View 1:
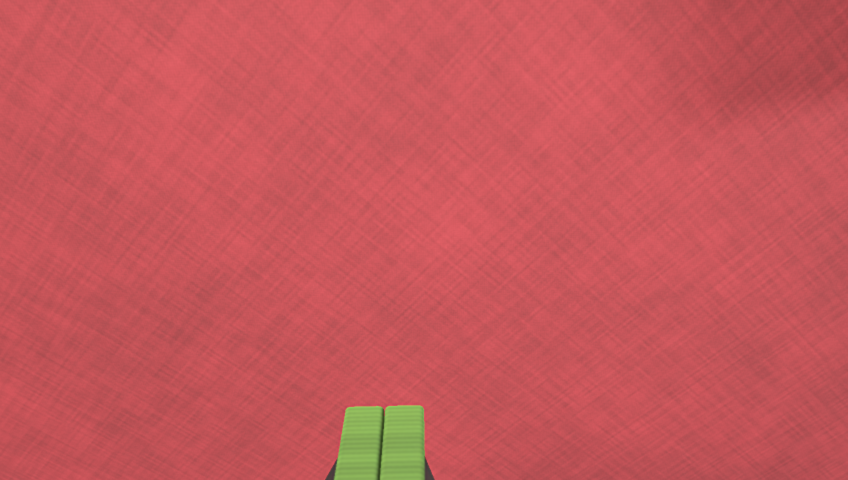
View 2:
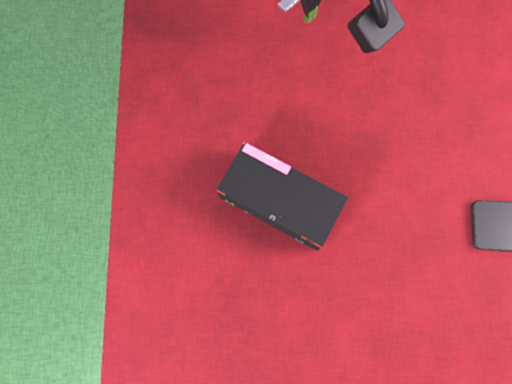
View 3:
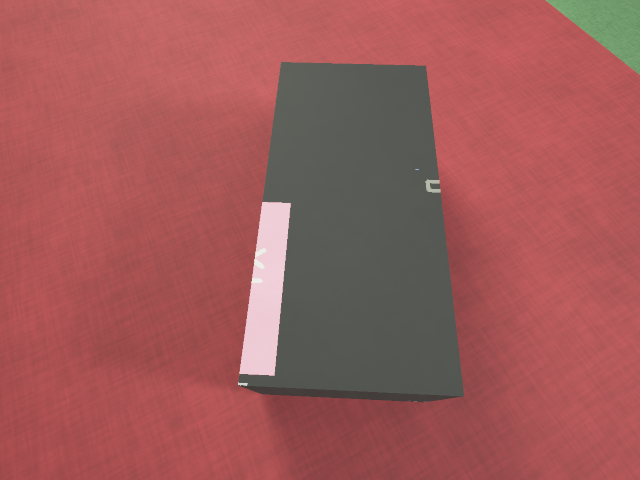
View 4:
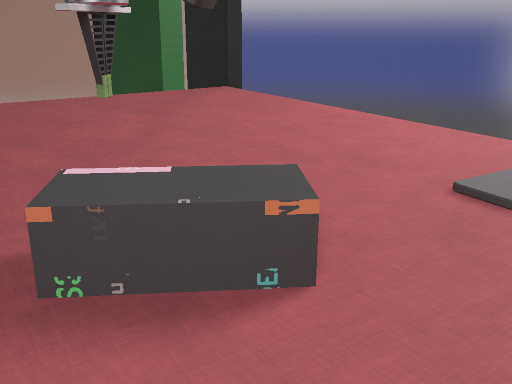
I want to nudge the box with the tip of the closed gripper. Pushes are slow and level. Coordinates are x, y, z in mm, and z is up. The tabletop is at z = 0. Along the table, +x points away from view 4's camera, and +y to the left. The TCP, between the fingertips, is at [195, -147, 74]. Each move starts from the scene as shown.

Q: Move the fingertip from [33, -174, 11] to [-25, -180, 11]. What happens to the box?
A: It slides, and turns counterclockwise by about 25° (seen from above).

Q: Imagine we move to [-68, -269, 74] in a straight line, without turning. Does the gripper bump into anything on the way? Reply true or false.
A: false

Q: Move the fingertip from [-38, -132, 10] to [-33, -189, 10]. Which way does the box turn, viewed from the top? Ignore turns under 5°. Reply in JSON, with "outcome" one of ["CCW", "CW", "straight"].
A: {"outcome": "straight"}

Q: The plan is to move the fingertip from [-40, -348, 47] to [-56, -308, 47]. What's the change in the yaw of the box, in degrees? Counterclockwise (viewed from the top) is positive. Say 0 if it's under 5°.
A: -12

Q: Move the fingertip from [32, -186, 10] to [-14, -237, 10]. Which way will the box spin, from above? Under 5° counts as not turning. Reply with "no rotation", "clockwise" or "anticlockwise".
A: anticlockwise

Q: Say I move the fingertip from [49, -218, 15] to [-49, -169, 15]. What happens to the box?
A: It slides, and turns counterclockwise by about 35° (seen from above).

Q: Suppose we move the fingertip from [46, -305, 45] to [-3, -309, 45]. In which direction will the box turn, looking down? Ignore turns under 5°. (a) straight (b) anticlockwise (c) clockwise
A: c

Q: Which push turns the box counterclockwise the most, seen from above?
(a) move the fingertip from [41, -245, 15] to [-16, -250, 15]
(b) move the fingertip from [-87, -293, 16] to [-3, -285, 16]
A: (b)

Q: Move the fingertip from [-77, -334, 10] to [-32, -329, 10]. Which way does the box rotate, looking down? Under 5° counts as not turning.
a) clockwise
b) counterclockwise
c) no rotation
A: b

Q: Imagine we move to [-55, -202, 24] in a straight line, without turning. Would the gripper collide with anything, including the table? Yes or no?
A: Yes

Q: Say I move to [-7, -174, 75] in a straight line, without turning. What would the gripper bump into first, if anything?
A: Nothing

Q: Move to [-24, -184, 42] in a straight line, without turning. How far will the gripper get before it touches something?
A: About 187 mm
